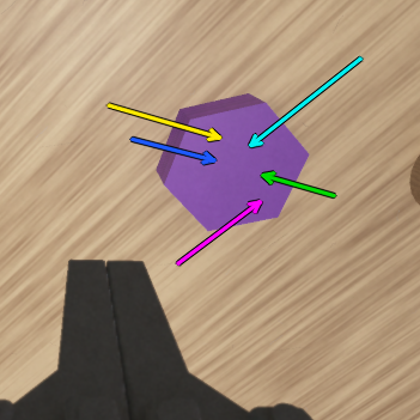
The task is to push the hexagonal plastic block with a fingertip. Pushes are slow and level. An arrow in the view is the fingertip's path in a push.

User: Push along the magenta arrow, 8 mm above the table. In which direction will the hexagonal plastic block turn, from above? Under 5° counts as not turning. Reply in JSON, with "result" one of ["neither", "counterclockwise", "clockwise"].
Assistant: {"result": "counterclockwise"}
